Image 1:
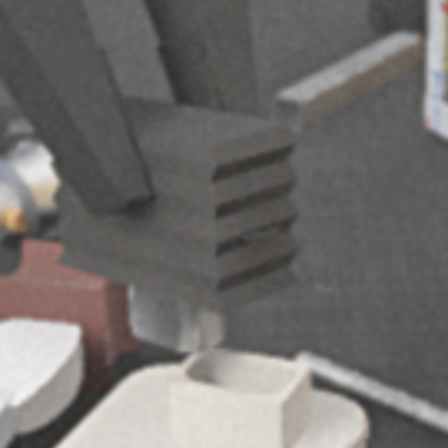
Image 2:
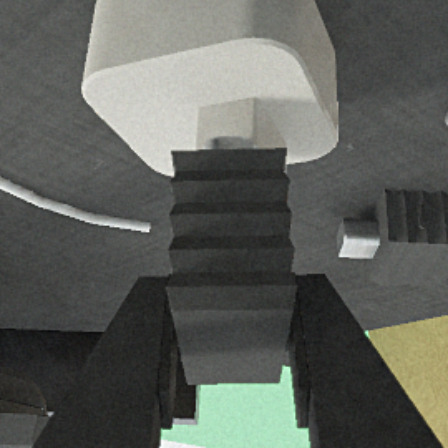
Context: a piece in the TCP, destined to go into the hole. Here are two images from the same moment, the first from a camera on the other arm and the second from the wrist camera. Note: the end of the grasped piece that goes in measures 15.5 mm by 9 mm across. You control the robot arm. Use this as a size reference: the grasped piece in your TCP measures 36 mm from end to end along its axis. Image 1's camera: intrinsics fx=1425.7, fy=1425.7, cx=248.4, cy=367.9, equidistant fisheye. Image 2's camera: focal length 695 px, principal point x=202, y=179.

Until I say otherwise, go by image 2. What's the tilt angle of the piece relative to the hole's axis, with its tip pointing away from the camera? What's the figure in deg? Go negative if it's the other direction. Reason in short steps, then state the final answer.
Tip at x=229, y=159
30 mm back along its center line: x=232, y=317
If it were straight, that would be at x=221, y=321
The difference has a component of 4.2 px toward the camera
At about 1.81 px/mm, that's 4.2 / 1.81 = 2.3 mm
Its back end leans asin(2.3 / 30) = 4° that way, so its tip points away from the camera
Final answer: +4
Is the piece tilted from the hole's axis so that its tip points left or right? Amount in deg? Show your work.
Tip at x=229, y=159
30 mm back along its center line: x=232, y=317
If it were straight, that would be at x=221, y=321
The difference has a component of 10.8 px right
At about 6.27 px/mm, that's 10.8 / 6.27 = 1.7 mm
Its back end leans asin(1.7 / 30) = 3° that way, so its tip points left
Final answer: Left, 3 deg
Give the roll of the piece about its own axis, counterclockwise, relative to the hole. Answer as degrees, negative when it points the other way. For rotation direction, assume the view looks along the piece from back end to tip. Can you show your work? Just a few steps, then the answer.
Across its tip, its midline runs from x=205, y=160 to x=252, y=159
Matched to the hole, that would run from x=207, y=164 to x=251, y=154
So it's rolled about 20° clockwise
Final answer: -20
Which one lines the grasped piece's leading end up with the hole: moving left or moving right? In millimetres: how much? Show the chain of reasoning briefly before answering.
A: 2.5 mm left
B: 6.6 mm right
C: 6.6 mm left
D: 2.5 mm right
Tip at x=229, y=159, hole at x=241, y=173
Gap along the axis ≈ 3.5 mm
Pushed straight in, it lands at x=229, y=142
Its miss has a component of 13.0 px left
Scale that way ≈ 5.25 px/mm
Offset = 13.0 / 5.25 = 2.5 mm
Final answer: D
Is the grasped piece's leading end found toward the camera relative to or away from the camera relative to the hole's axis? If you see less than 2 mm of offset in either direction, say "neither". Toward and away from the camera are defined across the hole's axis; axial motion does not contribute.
Toward
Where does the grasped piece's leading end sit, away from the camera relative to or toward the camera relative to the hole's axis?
Toward
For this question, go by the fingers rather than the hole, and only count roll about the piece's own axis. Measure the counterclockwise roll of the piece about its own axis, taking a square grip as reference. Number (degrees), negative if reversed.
0
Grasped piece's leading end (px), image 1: x=177, y=336
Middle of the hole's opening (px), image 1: x=239, y=373
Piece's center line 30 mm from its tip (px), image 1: x=168, y=154
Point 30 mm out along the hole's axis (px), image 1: x=236, y=195
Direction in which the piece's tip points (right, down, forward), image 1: [0.03, 0.92, 0.39]
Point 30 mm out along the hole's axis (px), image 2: x=235, y=321
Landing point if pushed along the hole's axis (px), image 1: x=178, y=355
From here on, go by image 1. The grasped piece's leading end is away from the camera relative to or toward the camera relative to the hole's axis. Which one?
Away
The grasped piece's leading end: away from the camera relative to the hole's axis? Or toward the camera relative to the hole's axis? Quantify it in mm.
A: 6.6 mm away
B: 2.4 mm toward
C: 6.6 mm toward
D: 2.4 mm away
A
